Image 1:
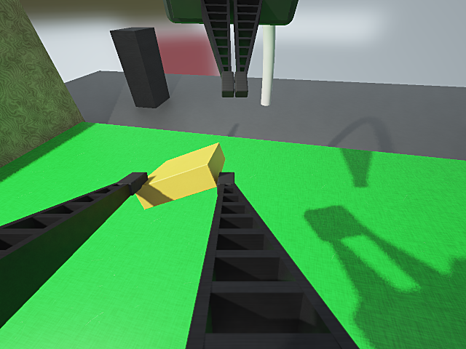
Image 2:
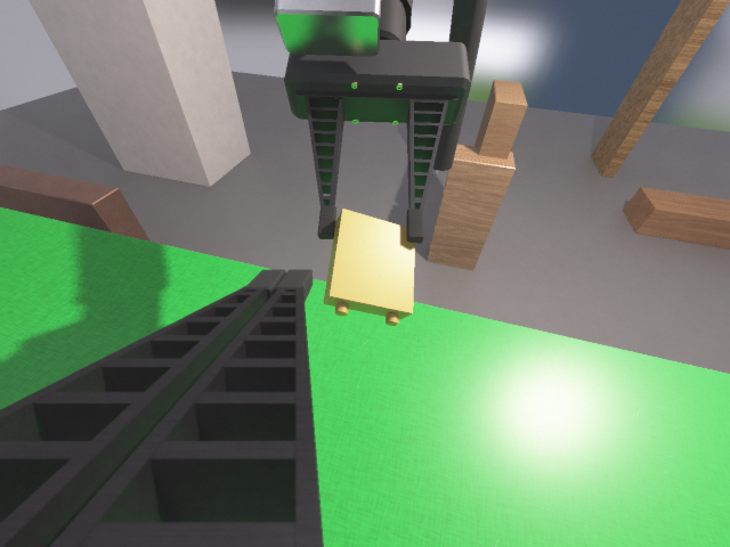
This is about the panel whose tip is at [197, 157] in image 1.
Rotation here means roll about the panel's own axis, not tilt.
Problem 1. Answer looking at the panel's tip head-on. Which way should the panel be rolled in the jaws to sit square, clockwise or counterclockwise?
Counterclockwise
